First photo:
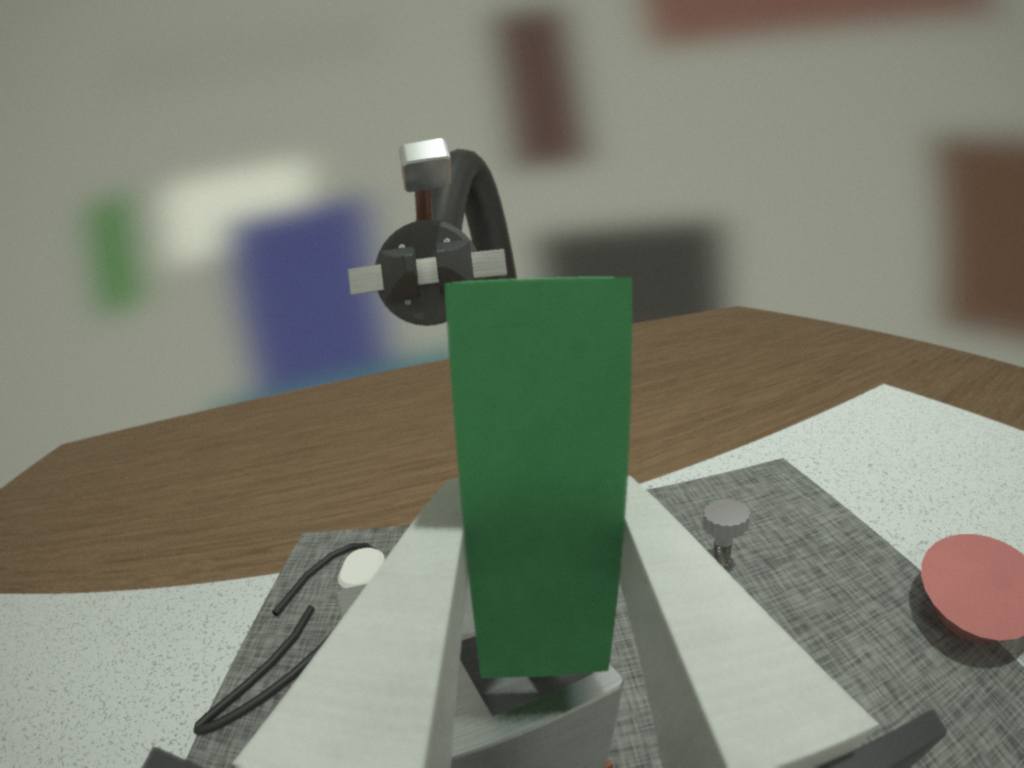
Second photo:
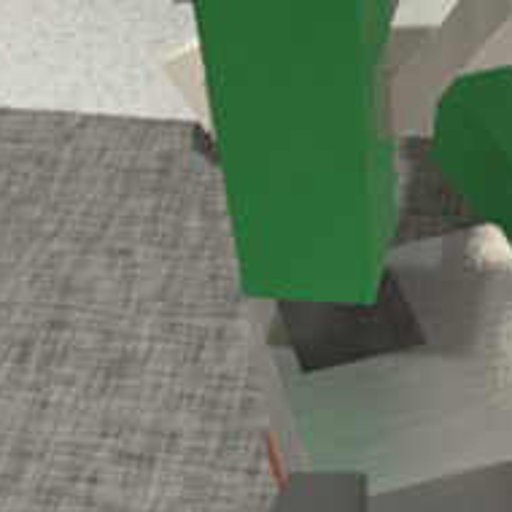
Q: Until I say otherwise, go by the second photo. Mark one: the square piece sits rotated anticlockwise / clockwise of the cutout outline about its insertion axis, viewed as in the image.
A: clockwise
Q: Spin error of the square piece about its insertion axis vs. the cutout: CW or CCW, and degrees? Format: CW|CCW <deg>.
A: CW 26
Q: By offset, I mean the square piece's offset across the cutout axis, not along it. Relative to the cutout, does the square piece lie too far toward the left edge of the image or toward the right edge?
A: It lies too far toward the left edge.
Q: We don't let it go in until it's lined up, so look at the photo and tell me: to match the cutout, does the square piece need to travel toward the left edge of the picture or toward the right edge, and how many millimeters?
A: Toward the right edge, 6.0 mm
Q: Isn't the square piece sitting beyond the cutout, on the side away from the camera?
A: Yes
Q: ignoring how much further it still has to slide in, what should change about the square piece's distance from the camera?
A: make it closer
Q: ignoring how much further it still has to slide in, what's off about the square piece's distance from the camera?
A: it's too far
